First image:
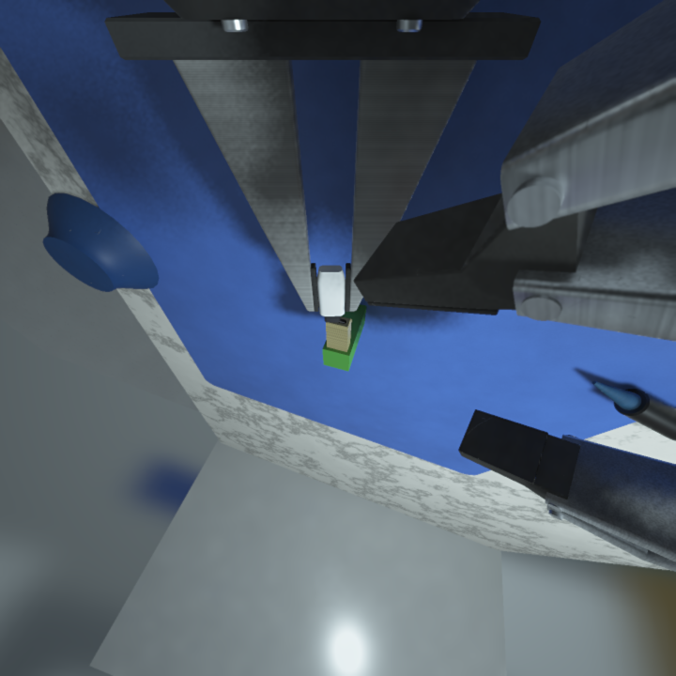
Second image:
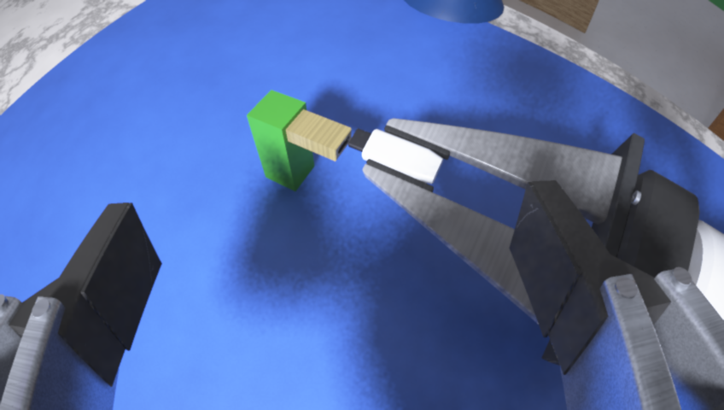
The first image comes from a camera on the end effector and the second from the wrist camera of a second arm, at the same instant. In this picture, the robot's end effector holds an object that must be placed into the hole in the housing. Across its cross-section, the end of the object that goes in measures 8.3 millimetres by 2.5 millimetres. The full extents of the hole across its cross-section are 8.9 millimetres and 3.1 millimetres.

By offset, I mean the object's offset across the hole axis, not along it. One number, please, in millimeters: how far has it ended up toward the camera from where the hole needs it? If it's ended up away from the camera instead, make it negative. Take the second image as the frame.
+1.5 mm
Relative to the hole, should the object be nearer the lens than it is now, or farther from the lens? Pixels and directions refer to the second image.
Farther
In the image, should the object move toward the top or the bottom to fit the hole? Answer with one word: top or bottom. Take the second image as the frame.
bottom
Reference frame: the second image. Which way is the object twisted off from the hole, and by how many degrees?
Counterclockwise, 17°
